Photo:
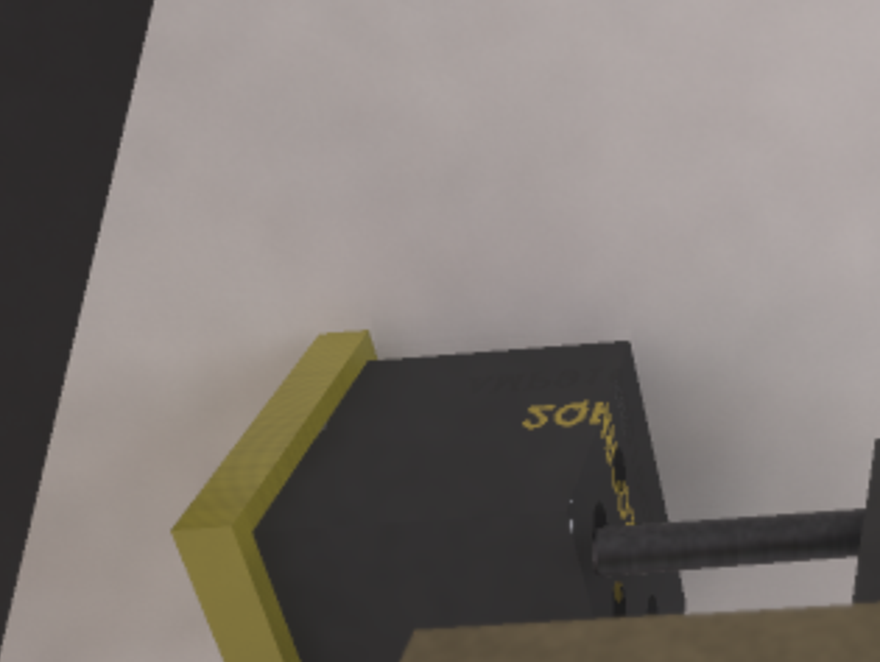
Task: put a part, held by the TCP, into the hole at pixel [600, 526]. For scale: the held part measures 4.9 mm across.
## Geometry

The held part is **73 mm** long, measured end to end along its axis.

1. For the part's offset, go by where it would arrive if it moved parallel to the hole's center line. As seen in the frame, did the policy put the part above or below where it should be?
Below
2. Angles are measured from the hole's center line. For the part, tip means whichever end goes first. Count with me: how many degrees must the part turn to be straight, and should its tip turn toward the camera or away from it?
12.6 degrees, away from the camera.
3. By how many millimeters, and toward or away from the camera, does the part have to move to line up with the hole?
8.9 mm away from the camera.
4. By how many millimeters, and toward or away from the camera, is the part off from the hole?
8.9 mm toward the camera.
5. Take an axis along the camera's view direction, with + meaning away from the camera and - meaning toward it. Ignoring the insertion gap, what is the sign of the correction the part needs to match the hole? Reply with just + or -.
+
